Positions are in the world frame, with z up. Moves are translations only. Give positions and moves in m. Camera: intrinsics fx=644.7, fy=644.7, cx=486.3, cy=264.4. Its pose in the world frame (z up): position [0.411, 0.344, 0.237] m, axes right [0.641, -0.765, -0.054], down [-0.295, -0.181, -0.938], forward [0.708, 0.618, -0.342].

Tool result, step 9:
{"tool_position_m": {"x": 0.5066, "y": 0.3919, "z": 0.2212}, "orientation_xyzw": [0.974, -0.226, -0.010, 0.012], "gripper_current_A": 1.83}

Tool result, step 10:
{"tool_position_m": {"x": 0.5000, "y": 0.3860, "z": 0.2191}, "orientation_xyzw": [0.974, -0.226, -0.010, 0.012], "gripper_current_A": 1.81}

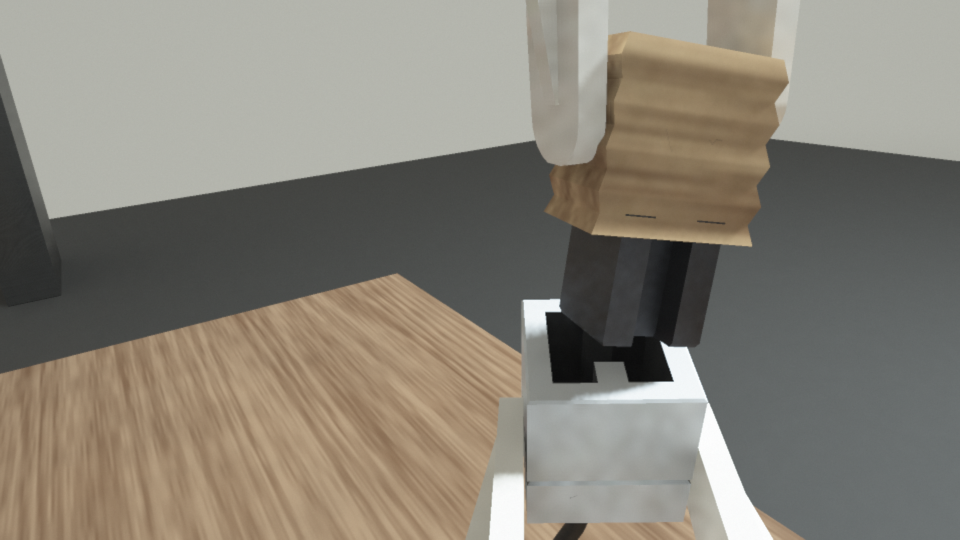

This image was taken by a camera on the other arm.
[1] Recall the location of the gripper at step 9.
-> {"x": 0.5066, "y": 0.3919, "z": 0.2212}

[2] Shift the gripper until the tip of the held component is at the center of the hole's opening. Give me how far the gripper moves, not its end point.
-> {"x": -0.0002, "y": 0.0034, "z": -0.0035}
